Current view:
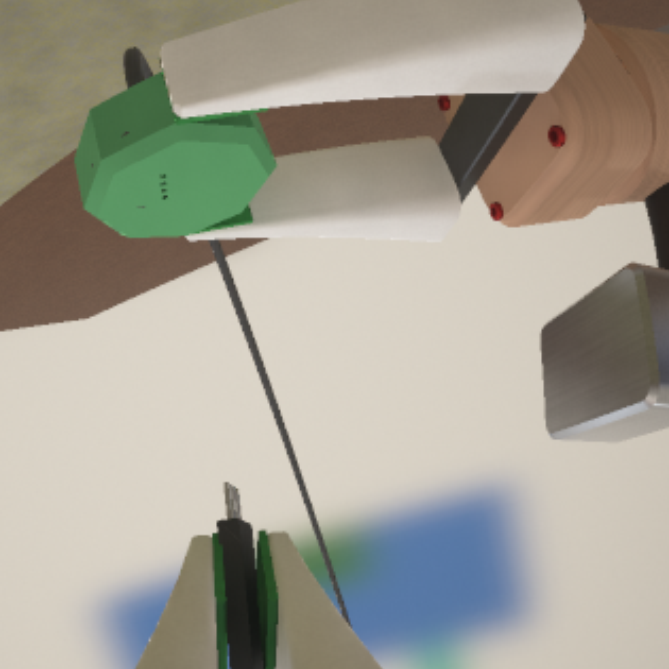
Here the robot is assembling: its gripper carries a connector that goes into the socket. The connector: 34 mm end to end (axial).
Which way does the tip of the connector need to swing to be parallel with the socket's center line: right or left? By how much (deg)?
9° left
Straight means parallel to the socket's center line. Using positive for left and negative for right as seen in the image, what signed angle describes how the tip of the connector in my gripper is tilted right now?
-9°
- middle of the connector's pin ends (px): (231, 486)
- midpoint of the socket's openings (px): (164, 187)
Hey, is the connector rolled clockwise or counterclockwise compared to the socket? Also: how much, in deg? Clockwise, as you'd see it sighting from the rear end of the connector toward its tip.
14° counterclockwise
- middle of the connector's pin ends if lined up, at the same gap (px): (244, 483)
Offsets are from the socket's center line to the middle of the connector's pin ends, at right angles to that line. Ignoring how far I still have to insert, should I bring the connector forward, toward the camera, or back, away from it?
I should bring it back.
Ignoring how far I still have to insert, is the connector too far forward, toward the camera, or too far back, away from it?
It's too far forward.
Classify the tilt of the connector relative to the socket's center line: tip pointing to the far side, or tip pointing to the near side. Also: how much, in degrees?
6° to the far side
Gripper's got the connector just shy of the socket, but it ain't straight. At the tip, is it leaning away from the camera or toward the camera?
Away
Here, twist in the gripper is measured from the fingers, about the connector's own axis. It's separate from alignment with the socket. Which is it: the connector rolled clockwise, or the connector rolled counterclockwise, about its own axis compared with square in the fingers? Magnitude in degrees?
14° counterclockwise
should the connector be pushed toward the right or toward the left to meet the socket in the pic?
toward the right
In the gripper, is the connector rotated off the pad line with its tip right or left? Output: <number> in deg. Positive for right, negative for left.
-3
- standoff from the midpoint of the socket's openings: 60.2 mm
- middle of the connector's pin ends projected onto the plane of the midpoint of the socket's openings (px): (150, 181)
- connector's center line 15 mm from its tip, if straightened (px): (254, 573)
